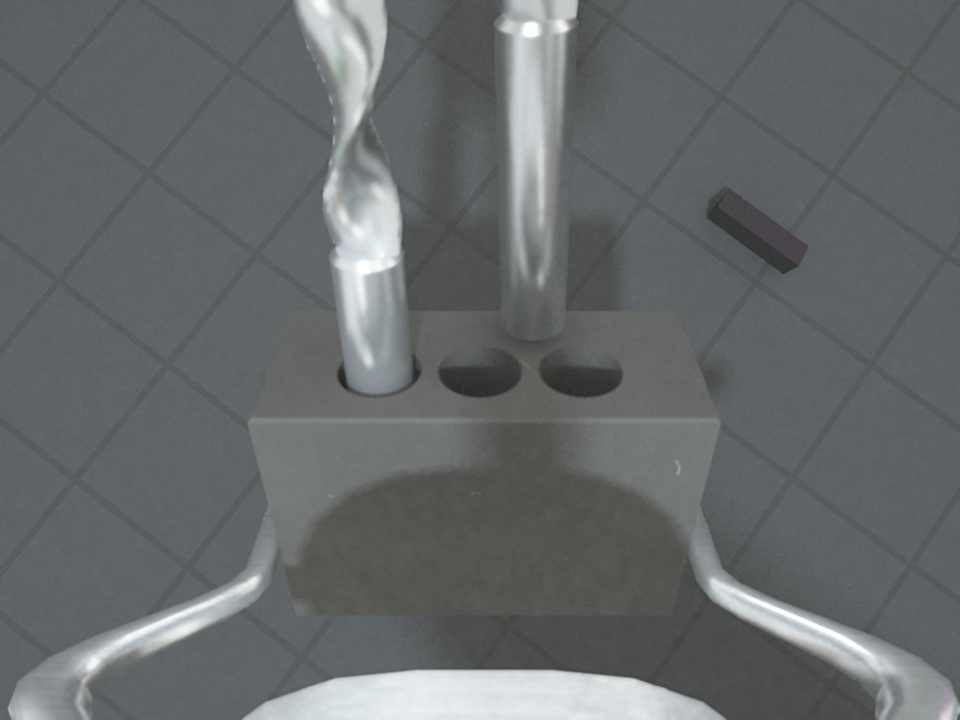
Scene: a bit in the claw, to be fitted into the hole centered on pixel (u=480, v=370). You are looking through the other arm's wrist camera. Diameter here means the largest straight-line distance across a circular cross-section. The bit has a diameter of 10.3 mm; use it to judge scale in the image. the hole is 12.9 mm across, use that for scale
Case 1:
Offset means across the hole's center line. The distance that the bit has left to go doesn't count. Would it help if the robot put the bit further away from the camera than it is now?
No
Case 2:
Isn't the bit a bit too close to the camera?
No
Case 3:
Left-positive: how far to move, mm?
8.2 mm
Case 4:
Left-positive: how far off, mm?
-8.2 mm
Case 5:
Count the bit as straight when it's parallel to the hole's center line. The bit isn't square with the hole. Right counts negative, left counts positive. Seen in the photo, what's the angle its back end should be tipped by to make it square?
-2°
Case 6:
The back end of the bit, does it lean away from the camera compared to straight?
No
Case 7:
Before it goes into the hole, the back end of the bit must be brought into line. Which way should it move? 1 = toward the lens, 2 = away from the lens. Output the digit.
2
